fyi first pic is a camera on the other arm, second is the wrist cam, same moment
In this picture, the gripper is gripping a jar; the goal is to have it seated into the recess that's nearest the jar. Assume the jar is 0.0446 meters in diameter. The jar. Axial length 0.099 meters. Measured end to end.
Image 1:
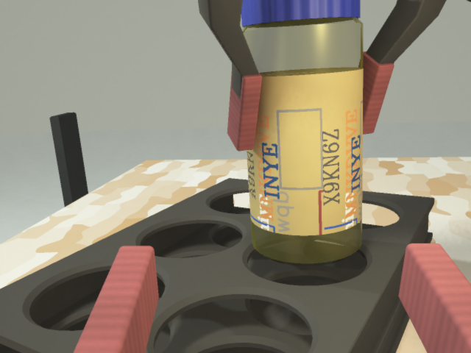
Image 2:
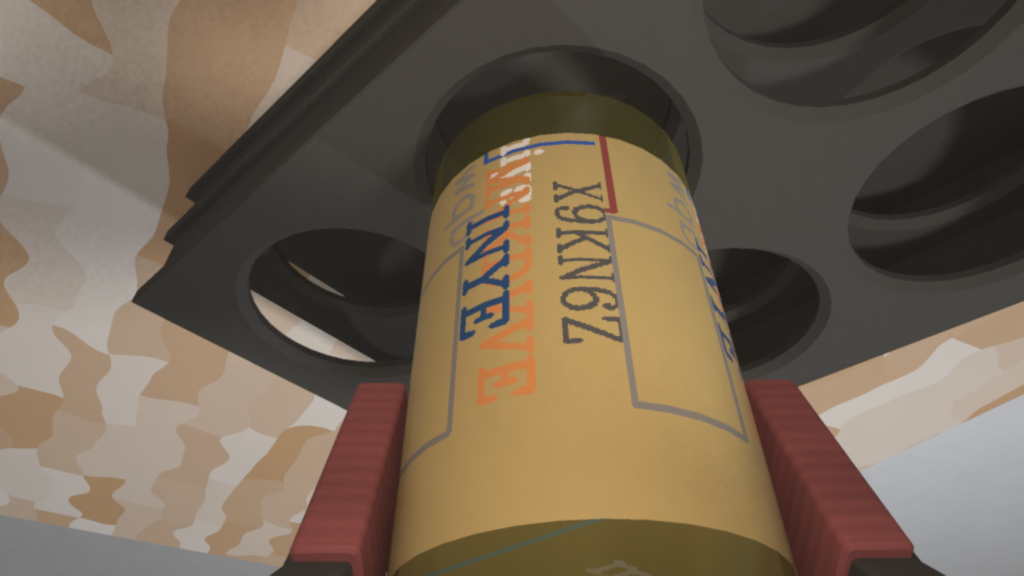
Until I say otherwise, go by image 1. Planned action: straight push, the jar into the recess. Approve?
Yes. It's lined up and straight, so slide it straight in.
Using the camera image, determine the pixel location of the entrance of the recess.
(305, 254)
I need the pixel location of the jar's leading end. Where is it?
(306, 244)
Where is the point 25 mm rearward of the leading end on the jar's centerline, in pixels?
(304, 186)
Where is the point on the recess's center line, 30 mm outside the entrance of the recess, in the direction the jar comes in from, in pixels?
(304, 186)
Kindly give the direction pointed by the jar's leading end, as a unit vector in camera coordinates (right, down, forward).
[0.07, 0.96, 0.26]
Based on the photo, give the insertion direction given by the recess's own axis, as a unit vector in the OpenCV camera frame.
[0.06, 0.96, 0.26]
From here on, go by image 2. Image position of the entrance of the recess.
(556, 179)
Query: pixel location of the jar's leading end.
(557, 194)
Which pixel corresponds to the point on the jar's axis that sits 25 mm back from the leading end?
(565, 297)
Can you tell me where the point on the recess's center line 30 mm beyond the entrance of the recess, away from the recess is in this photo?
(564, 299)
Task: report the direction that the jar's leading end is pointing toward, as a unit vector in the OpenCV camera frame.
[0.00, -0.74, 0.67]
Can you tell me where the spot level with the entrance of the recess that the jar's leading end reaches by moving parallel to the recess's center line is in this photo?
(556, 177)
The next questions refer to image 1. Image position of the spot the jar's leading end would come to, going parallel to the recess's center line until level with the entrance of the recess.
(306, 255)
